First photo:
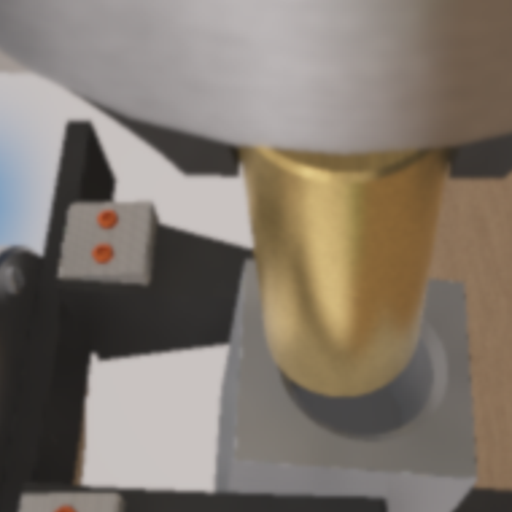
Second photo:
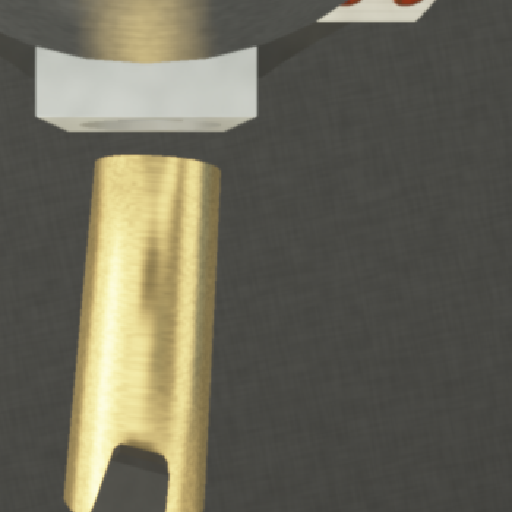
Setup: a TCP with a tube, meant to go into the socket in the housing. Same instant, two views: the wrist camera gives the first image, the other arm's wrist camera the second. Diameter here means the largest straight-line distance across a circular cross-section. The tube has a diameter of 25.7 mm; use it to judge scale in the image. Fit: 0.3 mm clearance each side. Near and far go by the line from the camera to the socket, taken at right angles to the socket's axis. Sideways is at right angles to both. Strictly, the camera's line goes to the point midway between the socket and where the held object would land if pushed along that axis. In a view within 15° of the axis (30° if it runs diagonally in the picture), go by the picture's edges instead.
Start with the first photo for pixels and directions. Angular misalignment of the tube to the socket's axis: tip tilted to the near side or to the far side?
Far side

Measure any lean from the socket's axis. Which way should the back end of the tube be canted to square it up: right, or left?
It should be canted right.
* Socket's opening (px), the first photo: [363, 361]
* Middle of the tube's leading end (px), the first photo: [342, 324]
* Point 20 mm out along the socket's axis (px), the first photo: [389, 302]
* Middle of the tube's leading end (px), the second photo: [157, 168]
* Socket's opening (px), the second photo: [150, 125]
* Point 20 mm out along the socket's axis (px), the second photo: [150, 218]
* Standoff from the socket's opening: 9.2 mm
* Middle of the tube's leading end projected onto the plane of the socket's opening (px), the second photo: [157, 123]
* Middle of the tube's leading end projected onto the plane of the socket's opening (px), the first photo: [332, 350]
